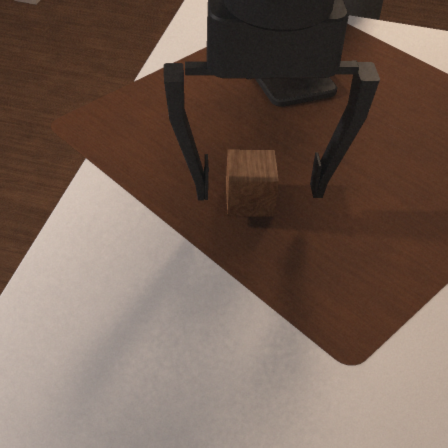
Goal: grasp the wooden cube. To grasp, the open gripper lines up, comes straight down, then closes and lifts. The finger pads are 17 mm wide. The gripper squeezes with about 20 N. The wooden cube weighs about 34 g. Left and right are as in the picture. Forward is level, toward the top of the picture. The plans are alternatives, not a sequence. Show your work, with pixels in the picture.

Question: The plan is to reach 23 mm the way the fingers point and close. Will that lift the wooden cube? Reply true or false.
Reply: Open fingertips: (206, 213) and (307, 211)
Their height above the table: 4 mm
Way in: clear.
The fingers overlap it by 34 mm from their tips.
Width at the pads: 38 mm
Once gripped, the pads press on it head-on.
Weight: about 34 g
Center of mass: (251, 183), 17 mm horizontally from the middle of where it's gripped
The pads can hold that.
Answer: true

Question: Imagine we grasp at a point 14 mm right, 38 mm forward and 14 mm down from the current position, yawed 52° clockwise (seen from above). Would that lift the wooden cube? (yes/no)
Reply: Open fingertips: (240, 149) and (308, 200)
Their height above the table: 13 mm
Way in: clear.
The fingers overlap it by 25 mm from their tips.
They meet a corner or a slope.
That's too steep for friction to hold.
Answer: no

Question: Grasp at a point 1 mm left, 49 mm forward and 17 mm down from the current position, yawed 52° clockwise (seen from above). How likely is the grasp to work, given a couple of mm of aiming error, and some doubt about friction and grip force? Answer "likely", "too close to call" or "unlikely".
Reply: Open fingertips: (222, 143) and (289, 192)
Their height above the table: 10 mm
Way in: clear.
The fingers overlap it by 28 mm from their tips.
They meet a corner or a slope.
That's too steep for friction to hold.
Answer: unlikely
